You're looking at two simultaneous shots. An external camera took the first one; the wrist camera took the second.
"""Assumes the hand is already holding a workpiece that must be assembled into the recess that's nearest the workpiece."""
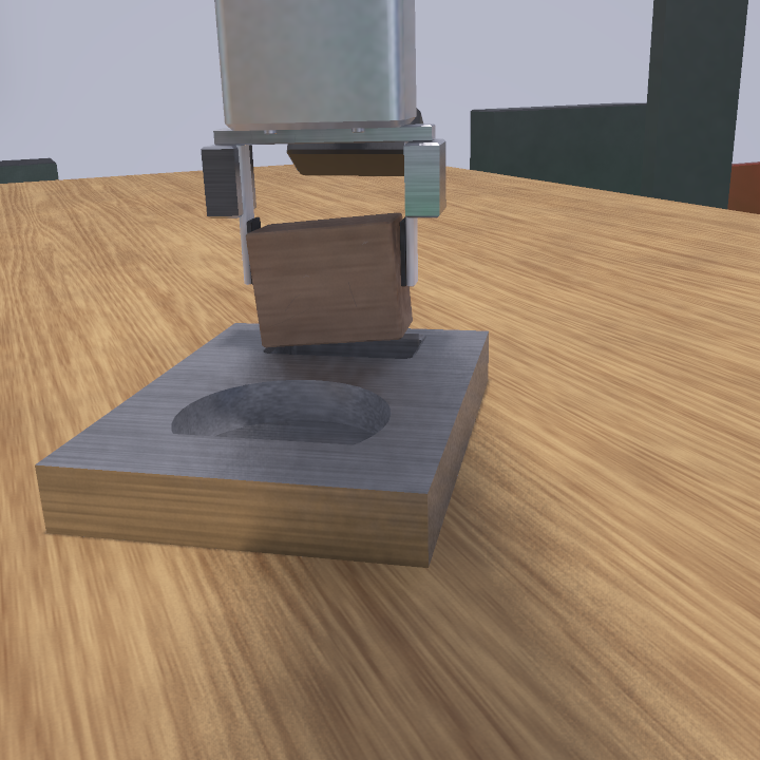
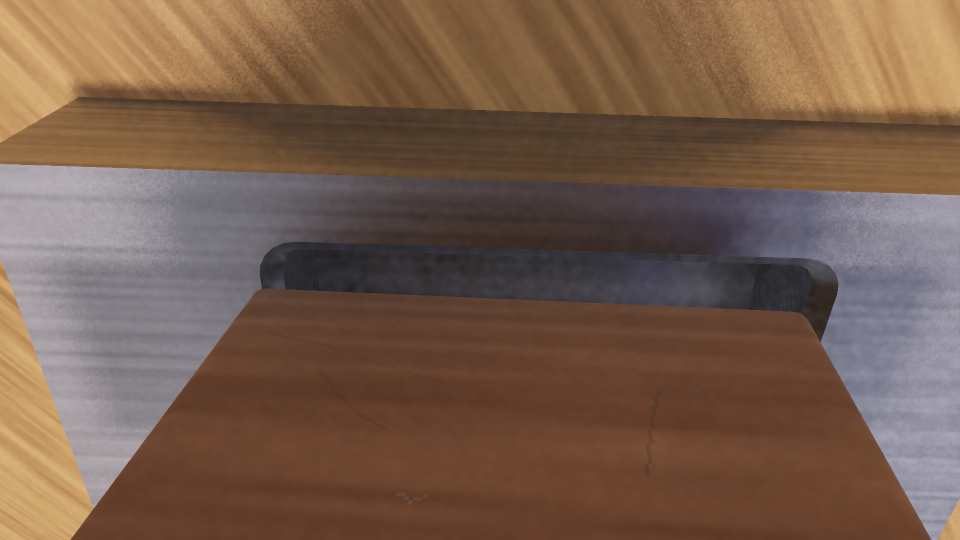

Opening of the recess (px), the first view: (346, 343)
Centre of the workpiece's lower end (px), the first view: (339, 334)
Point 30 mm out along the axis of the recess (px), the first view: (343, 273)
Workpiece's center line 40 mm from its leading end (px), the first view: (327, 239)
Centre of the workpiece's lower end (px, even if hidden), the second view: (518, 411)
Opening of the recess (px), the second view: (539, 381)
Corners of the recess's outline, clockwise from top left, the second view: (275, 257), (825, 274), (756, 484), (304, 469)
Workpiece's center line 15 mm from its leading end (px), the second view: (510, 512)
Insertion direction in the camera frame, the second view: [0.02, -0.51, 0.86]
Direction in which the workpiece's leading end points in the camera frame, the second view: [0.10, -0.48, 0.87]
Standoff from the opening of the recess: 4.2 mm
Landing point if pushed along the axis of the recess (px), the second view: (517, 388)
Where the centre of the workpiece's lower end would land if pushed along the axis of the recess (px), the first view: (339, 343)

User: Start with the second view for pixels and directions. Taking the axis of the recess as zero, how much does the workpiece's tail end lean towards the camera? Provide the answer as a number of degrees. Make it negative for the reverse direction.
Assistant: 2

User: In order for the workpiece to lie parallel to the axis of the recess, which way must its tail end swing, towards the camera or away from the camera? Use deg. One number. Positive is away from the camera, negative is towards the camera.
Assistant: 2

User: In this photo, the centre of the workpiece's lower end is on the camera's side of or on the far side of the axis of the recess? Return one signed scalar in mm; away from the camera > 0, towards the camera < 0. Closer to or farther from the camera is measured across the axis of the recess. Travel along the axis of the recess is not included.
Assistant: 0.8

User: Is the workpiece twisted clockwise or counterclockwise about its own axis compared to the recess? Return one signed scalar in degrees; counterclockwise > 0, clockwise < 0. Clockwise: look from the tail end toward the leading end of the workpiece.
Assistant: 2

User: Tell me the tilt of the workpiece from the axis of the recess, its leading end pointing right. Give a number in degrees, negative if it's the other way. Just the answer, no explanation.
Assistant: 5
